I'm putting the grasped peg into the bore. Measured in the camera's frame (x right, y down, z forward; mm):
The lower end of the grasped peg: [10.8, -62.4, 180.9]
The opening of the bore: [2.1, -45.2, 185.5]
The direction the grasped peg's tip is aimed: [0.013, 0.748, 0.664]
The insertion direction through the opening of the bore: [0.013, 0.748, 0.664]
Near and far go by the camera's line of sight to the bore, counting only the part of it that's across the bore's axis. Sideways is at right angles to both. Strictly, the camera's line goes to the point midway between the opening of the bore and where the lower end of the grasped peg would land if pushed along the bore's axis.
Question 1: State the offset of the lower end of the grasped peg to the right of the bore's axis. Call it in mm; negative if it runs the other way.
8.7

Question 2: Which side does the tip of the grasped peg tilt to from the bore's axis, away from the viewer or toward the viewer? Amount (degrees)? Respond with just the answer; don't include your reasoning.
0°

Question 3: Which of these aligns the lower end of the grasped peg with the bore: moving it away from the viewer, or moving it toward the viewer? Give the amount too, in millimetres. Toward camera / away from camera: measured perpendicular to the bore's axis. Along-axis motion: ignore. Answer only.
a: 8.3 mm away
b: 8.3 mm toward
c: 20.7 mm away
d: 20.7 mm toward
b
